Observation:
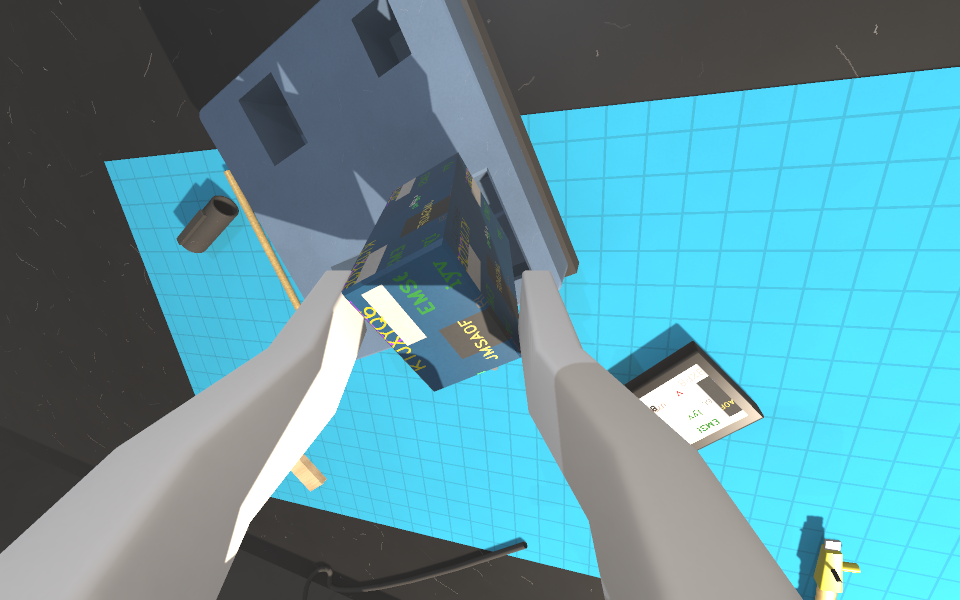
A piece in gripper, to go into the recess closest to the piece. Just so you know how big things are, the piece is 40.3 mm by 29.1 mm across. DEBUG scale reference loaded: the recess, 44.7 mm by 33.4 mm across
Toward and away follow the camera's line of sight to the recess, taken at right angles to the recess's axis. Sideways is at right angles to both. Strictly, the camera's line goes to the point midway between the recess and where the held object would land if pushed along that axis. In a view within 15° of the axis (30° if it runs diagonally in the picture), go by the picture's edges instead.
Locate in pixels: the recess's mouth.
[473, 238]
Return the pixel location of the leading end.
[453, 215]
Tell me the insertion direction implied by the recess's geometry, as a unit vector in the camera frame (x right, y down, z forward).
[0.29, -0.35, 0.89]
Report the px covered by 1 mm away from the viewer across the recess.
2.2
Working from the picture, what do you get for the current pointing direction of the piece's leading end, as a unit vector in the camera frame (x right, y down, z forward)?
[0.00, -0.58, 0.81]
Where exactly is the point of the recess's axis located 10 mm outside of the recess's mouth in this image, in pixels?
[466, 243]
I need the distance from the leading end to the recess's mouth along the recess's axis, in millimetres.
8.7 mm
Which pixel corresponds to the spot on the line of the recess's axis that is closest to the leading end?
[467, 242]
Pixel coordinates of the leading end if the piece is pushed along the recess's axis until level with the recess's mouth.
[460, 212]
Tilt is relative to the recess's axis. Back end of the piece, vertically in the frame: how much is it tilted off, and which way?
21°, down
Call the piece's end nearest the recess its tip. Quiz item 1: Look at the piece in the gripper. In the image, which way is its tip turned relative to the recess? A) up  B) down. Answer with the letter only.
A
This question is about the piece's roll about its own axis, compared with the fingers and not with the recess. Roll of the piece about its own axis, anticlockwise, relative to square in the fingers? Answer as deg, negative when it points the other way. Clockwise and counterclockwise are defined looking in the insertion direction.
+29
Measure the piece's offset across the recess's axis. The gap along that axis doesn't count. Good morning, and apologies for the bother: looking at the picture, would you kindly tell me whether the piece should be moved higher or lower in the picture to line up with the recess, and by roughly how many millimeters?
Lower, by 12.2 mm
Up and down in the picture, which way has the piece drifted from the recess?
Up
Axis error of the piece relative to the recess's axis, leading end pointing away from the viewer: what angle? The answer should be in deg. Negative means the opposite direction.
+8
